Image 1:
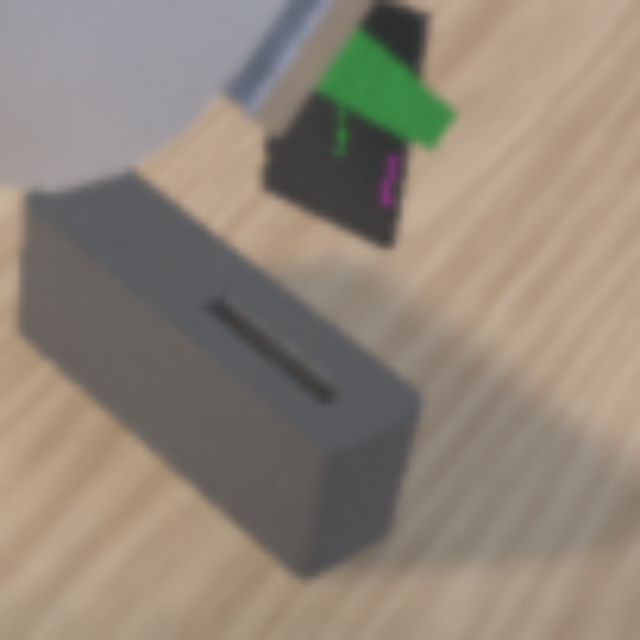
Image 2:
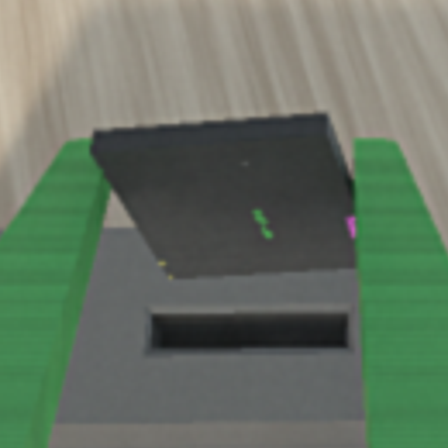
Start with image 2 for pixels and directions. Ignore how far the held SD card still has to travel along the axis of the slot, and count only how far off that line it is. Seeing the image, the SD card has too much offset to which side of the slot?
The right
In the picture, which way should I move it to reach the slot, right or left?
left
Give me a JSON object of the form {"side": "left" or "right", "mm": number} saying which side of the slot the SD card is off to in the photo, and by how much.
{"side": "right", "mm": 3.4}
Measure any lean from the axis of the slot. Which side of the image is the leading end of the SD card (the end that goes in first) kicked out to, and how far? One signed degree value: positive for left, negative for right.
-10.5°
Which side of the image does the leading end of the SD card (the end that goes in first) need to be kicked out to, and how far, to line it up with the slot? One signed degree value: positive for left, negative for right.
10.5°
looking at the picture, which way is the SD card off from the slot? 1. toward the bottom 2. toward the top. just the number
2
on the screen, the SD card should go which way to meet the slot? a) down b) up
a
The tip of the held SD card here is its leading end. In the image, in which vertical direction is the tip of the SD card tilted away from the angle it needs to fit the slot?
Down
